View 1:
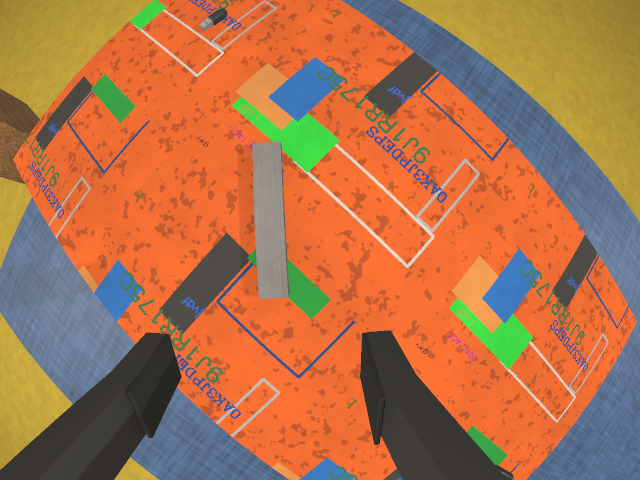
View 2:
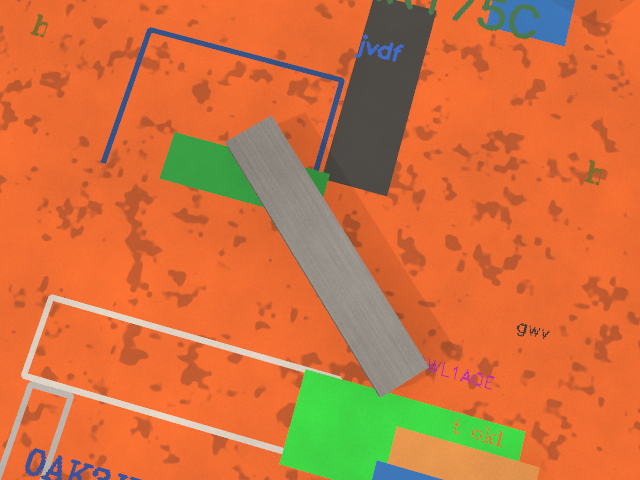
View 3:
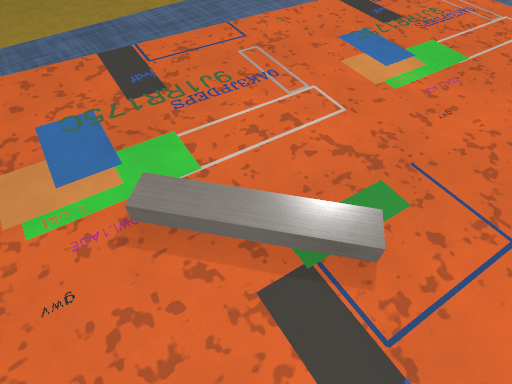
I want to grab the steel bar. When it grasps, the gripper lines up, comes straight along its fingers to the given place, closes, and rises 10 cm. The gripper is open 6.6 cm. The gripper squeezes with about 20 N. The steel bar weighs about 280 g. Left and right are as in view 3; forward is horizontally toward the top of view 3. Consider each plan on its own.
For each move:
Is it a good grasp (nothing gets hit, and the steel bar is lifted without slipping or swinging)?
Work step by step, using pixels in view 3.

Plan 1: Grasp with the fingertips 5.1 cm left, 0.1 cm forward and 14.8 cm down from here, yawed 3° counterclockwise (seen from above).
Open fingertips: [282, 269] and [294, 166]
Their height above the table: 0.6 cm
Way in: clear.
The fingers overlap it by 1.0 cm from their tips.
Width at the pads: 2.3 cm
Once gripped, the pads press on it head-on.
Weight: about 280 g
Center of mass: [254, 215]
The pads can hold that.
Answer: Yes.

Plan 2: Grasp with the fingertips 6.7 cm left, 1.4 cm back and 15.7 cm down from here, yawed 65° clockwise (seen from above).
Open fingertips: [192, 259] and [320, 235]
Their height above the table: -0.3 cm
Way in: a finger hits the steel bar at [349, 243].
Answer: No.

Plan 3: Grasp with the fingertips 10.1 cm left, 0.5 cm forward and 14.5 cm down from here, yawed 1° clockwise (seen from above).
Open fingertips: [166, 255] and [212, 156]
Their height above the table: 1.0 cm
Way in: clear.
The fingers overlap it by 0.6 cm from their tips.
Width at the pads: 2.3 cm
Once gripped, the pads press on it head-on.
Weight: about 280 g
Center of mass: [254, 215]
The pads can hold that.
Answer: Yes.

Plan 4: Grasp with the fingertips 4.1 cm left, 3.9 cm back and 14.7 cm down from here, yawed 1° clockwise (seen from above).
Open fingertips: [310, 367] and [325, 223]
Their height above the table: 0.8 cm
Way in: a finger hits the steel bar at [352, 208].
Answer: No.

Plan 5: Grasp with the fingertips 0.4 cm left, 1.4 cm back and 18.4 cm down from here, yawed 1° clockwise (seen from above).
Open fingertips: [366, 330] and [368, 225]
Their height above the table: -2.9 cm
Way in: a finger hits the table at [420, 190].
Answer: No.
